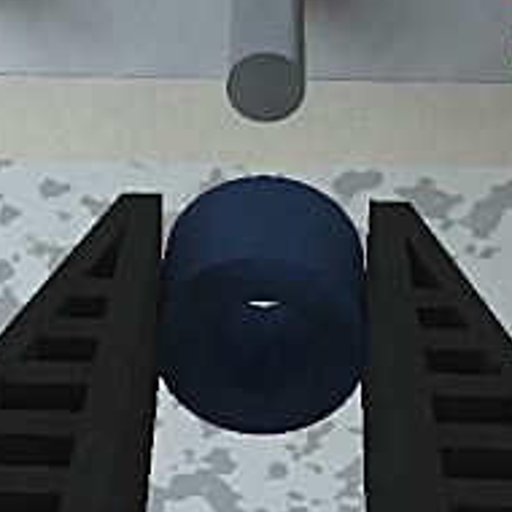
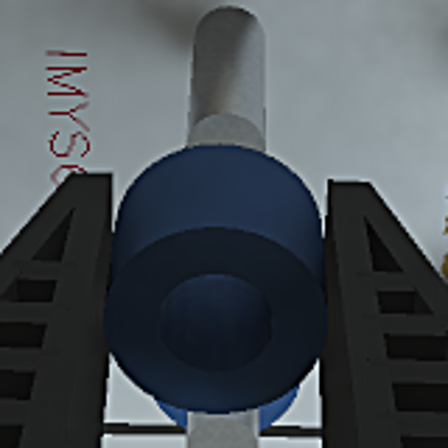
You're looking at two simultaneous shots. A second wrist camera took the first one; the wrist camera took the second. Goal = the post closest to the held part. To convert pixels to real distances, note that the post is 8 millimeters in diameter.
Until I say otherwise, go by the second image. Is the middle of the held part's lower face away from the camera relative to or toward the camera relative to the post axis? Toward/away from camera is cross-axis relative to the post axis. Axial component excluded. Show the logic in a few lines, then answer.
The second image: leading end at (218,234), post at (225,150)
The first image: leading end at (264,262), post at (266,87)
Let g be the gap along the axis, d the offset away from the second image's camera, and s the offset to the right in the second image
s ≈ -0.3 mm
In the second image it looks 7.2 mm out along the axis: 0.44 g + 0.9 d = 7.2
In the first image it looks 15.5 mm out along the axis: 0.46 g - 0.89 d - 0.01 s = 15.5
Solving: g = 25.3 mm, d = -4.4 mm
=> toward
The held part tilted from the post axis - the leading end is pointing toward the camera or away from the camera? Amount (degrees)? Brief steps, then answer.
If it were straight, the held part would be seen about 28° from end-on
It's seen about 31° from end-on
Its tail end leans 31 - 28 = 3° away from the camera, so its leading end points toward the camera
=> toward, 3°
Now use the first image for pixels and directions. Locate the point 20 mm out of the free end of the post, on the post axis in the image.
(263,190)
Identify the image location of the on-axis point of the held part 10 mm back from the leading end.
(262,322)
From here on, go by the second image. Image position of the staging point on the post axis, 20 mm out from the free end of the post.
(221,247)
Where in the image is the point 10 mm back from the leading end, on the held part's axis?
(216,296)
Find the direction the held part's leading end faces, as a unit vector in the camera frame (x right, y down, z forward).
[-0.01, -0.54, 0.84]
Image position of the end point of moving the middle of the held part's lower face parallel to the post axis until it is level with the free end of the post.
(224,111)
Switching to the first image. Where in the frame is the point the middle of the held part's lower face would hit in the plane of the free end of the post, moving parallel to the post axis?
(267,125)
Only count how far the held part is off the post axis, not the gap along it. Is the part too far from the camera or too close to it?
Too far from the camera, by 4.2 mm.
